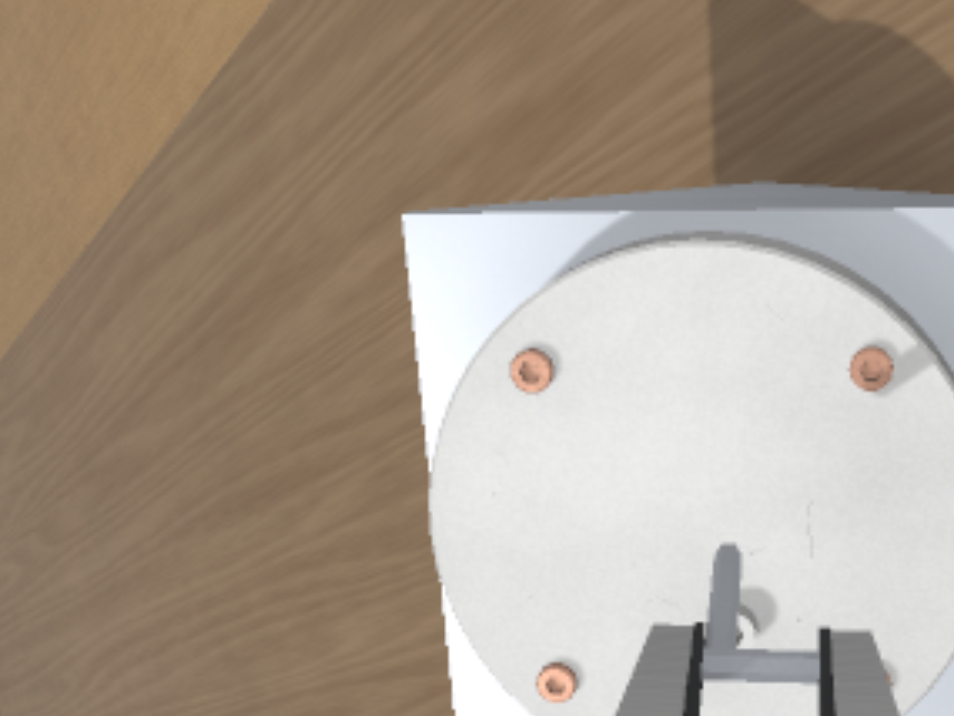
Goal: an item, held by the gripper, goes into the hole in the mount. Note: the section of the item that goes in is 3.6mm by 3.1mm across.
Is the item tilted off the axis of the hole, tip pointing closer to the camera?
yes

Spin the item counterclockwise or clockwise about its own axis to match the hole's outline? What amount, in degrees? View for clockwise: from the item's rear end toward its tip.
Can't tell exactly from this view: probably between 21.0° clockwise and 14.0° counterclockwise. I'd look again from closer, or from another side.

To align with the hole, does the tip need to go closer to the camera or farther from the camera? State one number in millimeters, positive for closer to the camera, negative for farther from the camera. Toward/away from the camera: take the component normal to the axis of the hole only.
-20

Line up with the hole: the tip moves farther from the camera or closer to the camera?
farther

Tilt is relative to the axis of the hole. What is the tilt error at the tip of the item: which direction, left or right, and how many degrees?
Left, 4.8°

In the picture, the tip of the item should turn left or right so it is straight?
right
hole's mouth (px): (730, 635)
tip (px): (728, 554)
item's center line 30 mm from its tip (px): (719, 657)
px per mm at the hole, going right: 6.8
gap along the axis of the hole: 23 mm
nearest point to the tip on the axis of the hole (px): (714, 695)
